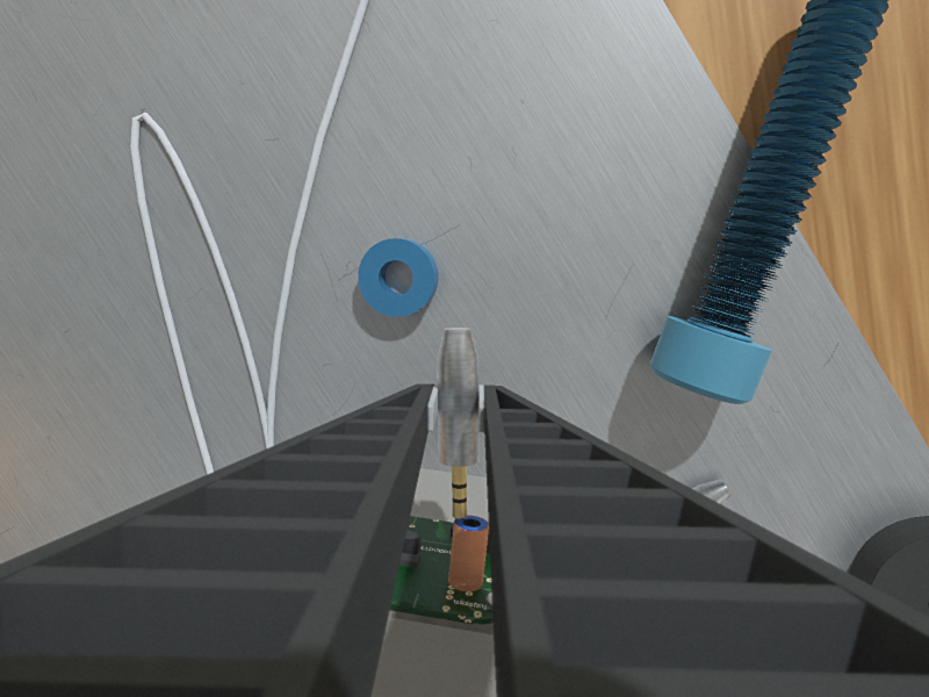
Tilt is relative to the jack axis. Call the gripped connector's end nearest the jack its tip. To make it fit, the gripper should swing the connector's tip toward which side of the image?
Left
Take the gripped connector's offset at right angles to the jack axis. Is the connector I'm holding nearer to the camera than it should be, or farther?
It's farther than it should be.
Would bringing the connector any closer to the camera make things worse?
No
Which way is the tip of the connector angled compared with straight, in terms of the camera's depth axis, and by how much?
Toward the camera, 3°
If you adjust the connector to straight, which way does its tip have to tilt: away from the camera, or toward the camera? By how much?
Away from the camera, 3 degrees
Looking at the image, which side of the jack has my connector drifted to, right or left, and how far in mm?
Left, 2.9 mm
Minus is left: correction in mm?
2.9 mm
